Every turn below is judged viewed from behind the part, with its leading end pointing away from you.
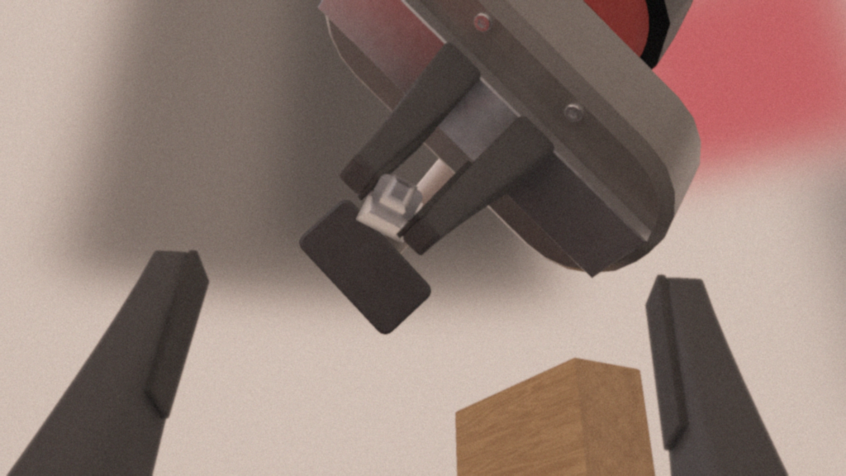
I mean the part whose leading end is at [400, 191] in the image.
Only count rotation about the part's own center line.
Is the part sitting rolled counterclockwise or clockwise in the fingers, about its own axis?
Clockwise

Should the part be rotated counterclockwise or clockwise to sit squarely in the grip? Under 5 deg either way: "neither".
Counterclockwise
